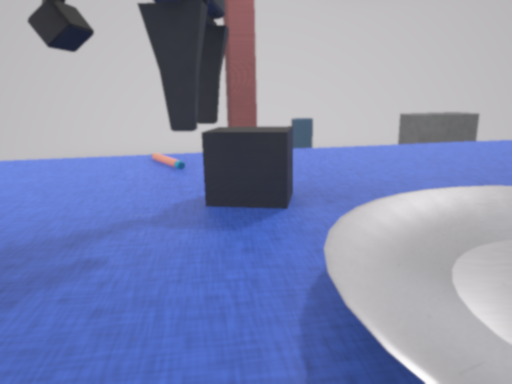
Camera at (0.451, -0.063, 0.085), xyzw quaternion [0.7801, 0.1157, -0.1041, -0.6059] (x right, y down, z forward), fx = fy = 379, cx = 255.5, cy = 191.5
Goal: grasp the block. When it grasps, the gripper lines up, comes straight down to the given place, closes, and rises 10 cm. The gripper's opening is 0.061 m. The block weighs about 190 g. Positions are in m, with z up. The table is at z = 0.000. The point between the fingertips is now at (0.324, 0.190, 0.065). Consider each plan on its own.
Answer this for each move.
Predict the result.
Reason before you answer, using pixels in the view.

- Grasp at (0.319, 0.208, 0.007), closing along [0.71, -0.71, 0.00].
Open fingertips: (194, 188) and (220, 205)
Their height above the table: 0.007 m
Way in: clear.
The fingers overlap it by 0.052 m from their tips.
They meet a corner or a slope.
That's too steep for friction to hold.
Answer: It slips out as the fingers close.

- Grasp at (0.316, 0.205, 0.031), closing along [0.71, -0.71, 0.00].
Open fingertips: (187, 163) and (213, 175)
Their height above the table: 0.031 m
Way in: clear.
The fingers overlap it by 0.029 m from their tips.
They meet a corner or a slope.
That's too steep for friction to hold.
Answer: It slips out as the fingers close.

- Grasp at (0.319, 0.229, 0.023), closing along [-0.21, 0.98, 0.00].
Open fingertips: (207, 179) and (222, 165)
Their height above the table: 0.023 m
Way in: clear.
The fingers overlap it by 0.036 m from their tips.
Width at the pads: 0.052 m
Once gripped, the pads press on it head-on.
Weight: about 190 g
Center of mass: (251, 164), 0.031 m horizontally from the middle of where it's gripped
The pads can hold that.
Answer: It's held firmly, and lifts cleanly.
